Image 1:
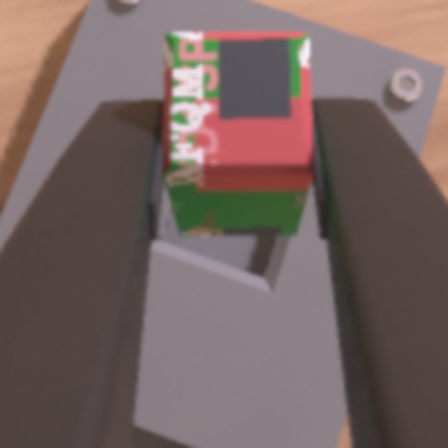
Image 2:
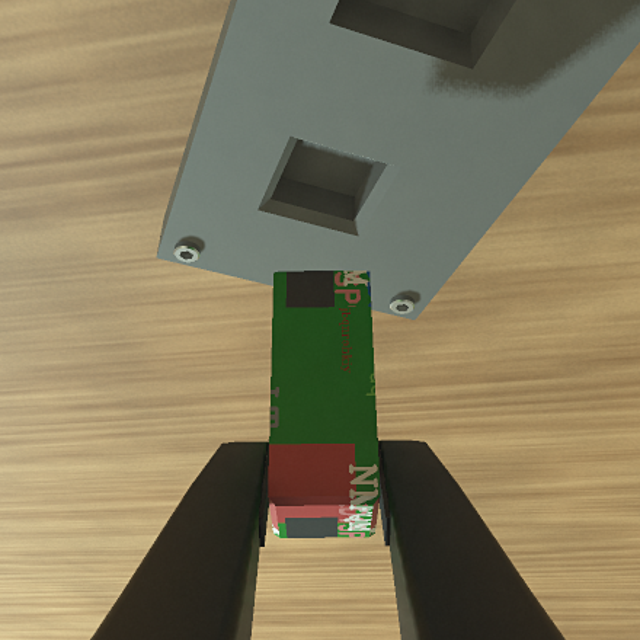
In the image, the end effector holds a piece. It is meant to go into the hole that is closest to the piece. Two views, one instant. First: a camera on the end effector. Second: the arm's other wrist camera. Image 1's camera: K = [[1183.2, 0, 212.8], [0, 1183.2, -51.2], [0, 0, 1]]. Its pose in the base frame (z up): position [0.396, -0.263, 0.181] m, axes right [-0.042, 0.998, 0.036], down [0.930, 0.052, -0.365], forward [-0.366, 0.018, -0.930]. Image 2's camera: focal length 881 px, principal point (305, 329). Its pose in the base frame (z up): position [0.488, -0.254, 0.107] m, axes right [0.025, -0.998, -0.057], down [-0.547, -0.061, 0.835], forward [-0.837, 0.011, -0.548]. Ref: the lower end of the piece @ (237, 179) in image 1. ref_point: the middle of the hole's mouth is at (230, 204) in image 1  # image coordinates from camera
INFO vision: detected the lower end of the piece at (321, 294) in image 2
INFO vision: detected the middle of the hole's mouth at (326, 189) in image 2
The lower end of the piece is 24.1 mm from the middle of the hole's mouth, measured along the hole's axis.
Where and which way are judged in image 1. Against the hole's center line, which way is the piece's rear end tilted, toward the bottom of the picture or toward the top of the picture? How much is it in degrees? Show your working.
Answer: Tip at (237, 179)
30 mm back along its center line: (237, 123)
If it were straight, that would be at (252, 130)
The difference has a component of 6.3 px toward the top of the picture
At about 8.76 px/mm, that's 6.3 / 8.76 = 0.7 mm
Its rear end leans asin(0.7 / 30) = 1° that way, so its tip points toward the bottom of the picture
So: up, 1°
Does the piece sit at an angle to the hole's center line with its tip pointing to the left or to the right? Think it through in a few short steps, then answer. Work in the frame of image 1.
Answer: Tip at (237, 179)
30 mm back along its center line: (237, 123)
If it were straight, that would be at (252, 130)
The difference has a component of 14.9 px to the left
At about 8.87 px/mm, that's 14.9 / 8.87 = 1.7 mm
Its rear end leans asin(1.7 / 30) = 3° that way, so its tip points to the right
So: right
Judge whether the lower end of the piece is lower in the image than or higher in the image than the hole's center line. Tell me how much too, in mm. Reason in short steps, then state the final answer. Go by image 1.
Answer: Tip at (237, 179), hole at (230, 204)
Gap along the axis ≈ 24.1 mm
Pushed straight in, it lands at (229, 208)
Its miss has a component of 3.2 px toward the bottom of the picture
Scale that way ≈ 6.52 px/mm
Offset = 3.2 / 6.52 = 0.5 mm
So: lower, 0.5 mm
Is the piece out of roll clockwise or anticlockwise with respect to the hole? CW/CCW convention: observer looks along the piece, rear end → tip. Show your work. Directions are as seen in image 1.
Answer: Across its tip, its midline runs from (187, 179) to (287, 179)
Matched to the hole, that would run from (190, 163) to (285, 195)
So it's rolled about 20° anticlockwise
So: anticlockwise
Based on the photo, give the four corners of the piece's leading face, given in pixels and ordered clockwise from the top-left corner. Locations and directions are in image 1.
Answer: (188, 130), (286, 130), (288, 229), (187, 230)
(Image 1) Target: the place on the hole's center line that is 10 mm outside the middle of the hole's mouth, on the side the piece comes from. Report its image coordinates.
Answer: (233, 193)
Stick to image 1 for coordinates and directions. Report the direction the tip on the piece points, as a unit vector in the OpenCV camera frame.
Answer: [0.02, 0.39, 0.92]
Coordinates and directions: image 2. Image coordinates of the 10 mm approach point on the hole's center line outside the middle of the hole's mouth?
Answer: (324, 231)
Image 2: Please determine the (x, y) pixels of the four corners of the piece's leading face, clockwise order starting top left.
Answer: (279, 271), (363, 270), (360, 315), (283, 316)
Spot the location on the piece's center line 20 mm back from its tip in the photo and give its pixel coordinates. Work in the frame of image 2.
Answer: (322, 399)
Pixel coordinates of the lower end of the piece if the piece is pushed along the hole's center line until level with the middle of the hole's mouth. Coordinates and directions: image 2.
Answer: (327, 187)
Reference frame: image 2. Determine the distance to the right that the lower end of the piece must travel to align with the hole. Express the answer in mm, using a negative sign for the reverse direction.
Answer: -0.2
